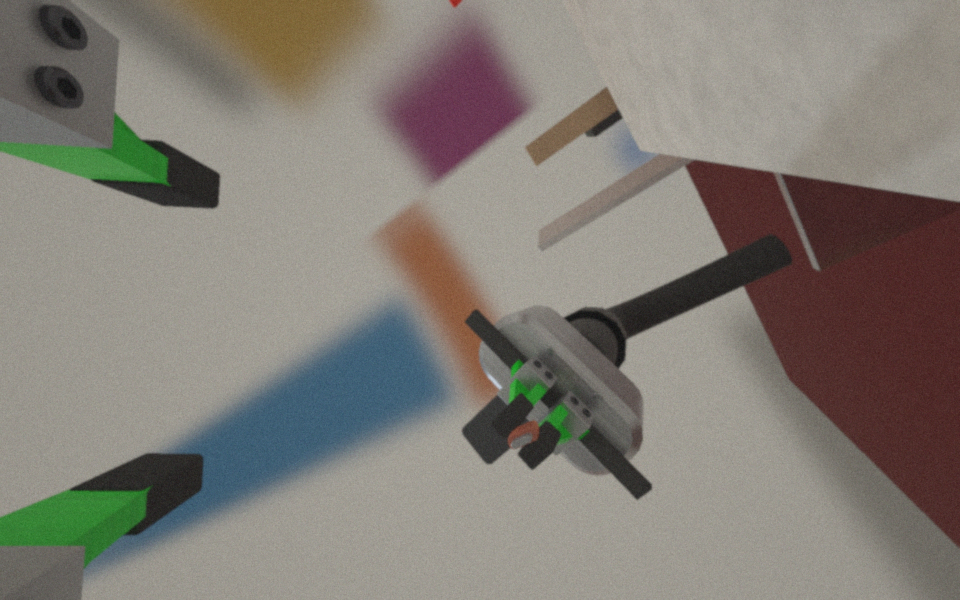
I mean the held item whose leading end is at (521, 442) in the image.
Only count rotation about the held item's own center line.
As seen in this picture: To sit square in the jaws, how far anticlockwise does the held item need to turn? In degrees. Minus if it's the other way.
+20
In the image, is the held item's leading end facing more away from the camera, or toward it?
toward
